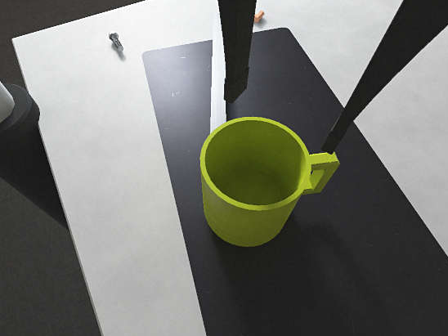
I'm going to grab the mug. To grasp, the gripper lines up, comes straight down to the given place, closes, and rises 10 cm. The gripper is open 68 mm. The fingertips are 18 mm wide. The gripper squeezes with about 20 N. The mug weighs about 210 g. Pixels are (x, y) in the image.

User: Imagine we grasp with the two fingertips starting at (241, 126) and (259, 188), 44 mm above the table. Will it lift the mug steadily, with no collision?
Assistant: Yes
